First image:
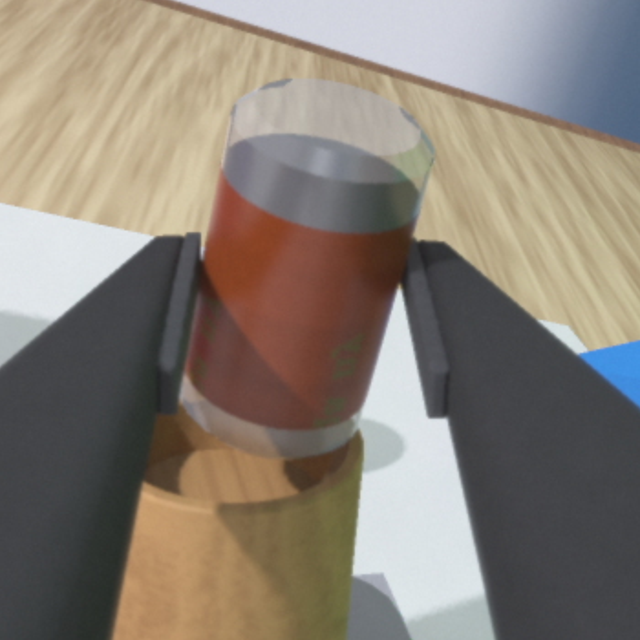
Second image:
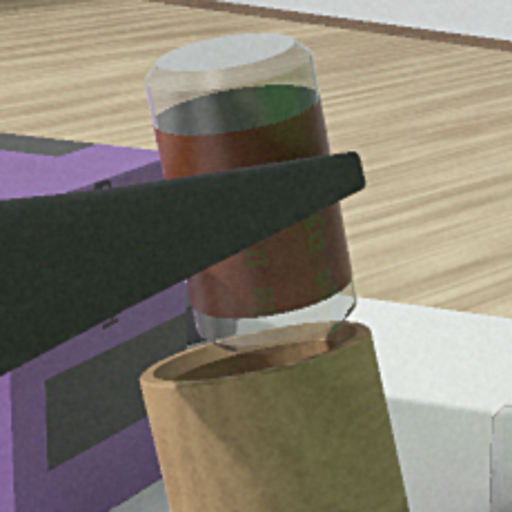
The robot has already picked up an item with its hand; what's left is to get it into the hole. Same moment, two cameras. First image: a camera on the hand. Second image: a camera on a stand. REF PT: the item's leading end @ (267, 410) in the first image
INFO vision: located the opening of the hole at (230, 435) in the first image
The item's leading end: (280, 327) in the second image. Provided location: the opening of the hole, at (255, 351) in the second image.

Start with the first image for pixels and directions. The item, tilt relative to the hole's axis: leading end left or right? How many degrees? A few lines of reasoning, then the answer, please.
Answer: Leading end at (267, 410)
30 mm back along its center line: (319, 191)
If it were straight, that would be at (282, 173)
The difference has a component of 37.5 px right
At about 9.14 px/mm, that's 37.5 / 9.14 = 4.1 mm
Its rear end leans asin(4.1 / 30) = 8° that way, so its leading end points left
So: 8° left
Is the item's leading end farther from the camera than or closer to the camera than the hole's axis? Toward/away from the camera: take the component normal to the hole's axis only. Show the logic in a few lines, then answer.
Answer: The first image: leading end at (267, 410), hole at (230, 435)
The second image: leading end at (280, 327), hole at (255, 351)
Let g be the gap along the axis, d the offset away from the first image's camera, and s the offset to the right in the first image
s ≈ 4.2 mm
In the first image it looks 3.1 mm out along the axis: 0.86 g + 0.51 d - 0.01 s = 3.1
In the second image it looks 3.9 mm across the axis (right is positive): 0.67 d + 0.74 s = 3.9
Solving: g = 3.0 mm, d = 1.2 mm
So: farther
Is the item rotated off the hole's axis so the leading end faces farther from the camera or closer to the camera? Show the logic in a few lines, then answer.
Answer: If it were straight, the item would be seen about 60° from end-on
It's seen about 54° from end-on
Its rear end leans 60 - 54 = 6° closer to the camera, so its leading end points farther from the camera
So: farther
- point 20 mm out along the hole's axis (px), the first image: (238, 282)
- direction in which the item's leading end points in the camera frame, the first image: [-0.22, 0.85, 0.49]
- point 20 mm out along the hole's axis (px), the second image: (224, 210)
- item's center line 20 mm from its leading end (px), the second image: (253, 190)
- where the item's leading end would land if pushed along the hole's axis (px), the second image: (284, 347)
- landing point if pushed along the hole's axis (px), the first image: (265, 431)
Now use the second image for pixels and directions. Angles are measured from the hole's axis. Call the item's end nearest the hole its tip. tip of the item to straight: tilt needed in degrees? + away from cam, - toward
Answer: -11°
